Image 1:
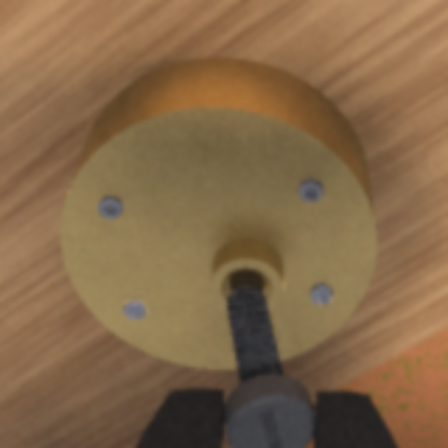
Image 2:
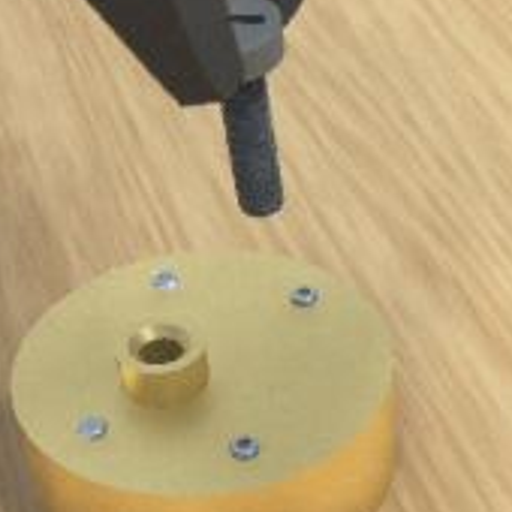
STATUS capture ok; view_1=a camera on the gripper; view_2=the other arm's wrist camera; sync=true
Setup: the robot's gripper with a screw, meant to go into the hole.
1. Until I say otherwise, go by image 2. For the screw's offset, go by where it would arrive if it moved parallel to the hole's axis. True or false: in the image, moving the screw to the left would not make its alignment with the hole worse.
True

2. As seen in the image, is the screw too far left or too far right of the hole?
Too far right

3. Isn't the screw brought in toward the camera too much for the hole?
Yes

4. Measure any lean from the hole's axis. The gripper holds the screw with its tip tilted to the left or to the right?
The tip is tilted to the right.

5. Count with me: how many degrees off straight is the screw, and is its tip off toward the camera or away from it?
8 degrees, away from the camera.
